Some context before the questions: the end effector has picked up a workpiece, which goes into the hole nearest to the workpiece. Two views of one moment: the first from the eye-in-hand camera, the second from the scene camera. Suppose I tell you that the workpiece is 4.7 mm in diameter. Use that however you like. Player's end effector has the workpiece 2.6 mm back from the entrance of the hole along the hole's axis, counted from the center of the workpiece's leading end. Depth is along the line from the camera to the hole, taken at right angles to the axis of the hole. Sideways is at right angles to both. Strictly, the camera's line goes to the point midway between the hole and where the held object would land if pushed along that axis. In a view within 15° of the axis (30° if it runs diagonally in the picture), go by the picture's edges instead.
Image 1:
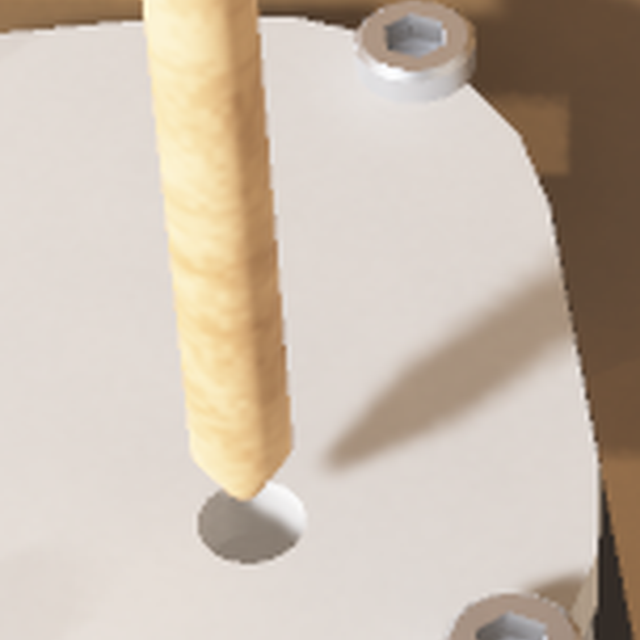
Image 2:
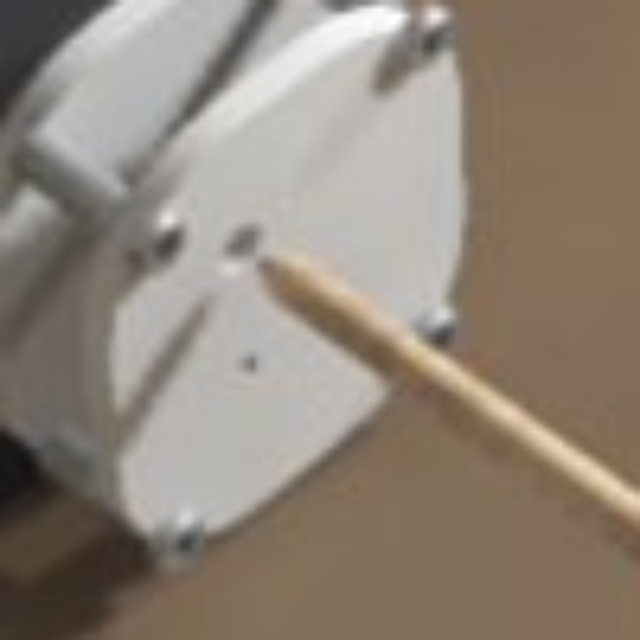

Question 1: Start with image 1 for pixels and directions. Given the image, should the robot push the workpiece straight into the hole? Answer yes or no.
Yes. It's lined up and straight, so slide it straight in.
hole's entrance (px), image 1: x=251, y=521
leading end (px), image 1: x=245, y=484
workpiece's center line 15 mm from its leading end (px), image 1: x=223, y=253
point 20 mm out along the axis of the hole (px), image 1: x=222, y=214
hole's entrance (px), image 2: x=241, y=247
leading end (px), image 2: x=263, y=261
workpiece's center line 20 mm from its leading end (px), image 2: x=423, y=375
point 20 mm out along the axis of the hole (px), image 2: x=401, y=361
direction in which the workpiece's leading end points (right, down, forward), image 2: [-0.73, -0.45, 0.52]
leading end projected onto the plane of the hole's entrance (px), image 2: x=242, y=246
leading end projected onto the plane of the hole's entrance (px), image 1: x=249, y=522
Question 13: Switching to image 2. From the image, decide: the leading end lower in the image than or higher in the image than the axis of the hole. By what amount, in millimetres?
0.1 mm higher
